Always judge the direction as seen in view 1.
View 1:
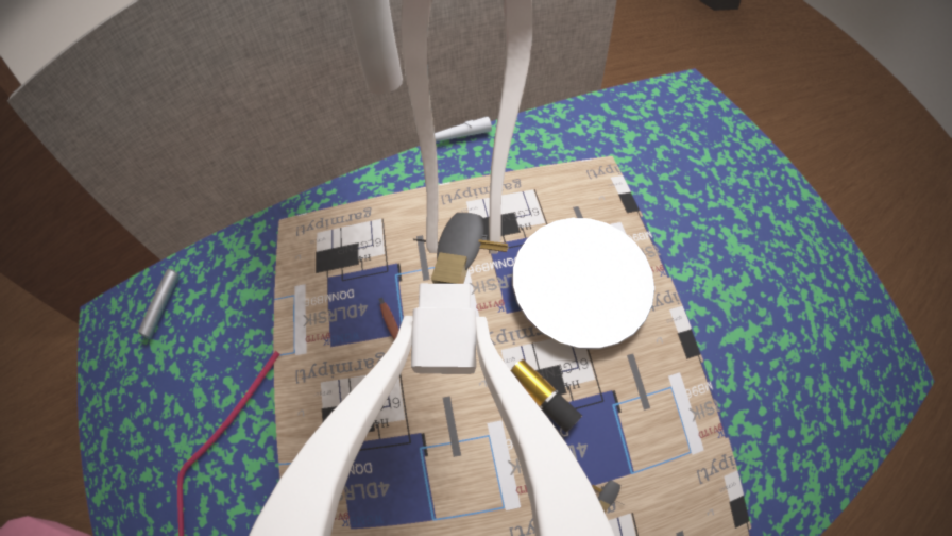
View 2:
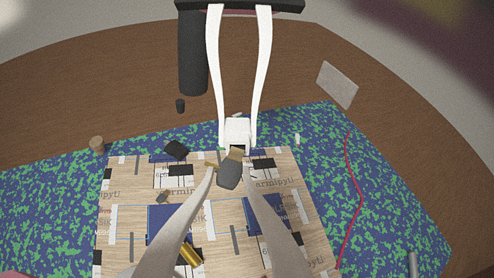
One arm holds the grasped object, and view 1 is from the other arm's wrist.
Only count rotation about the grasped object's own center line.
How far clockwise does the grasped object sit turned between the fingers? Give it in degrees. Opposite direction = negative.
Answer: -10
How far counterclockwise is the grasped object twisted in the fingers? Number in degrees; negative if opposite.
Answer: 10
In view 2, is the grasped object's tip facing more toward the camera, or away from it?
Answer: Away
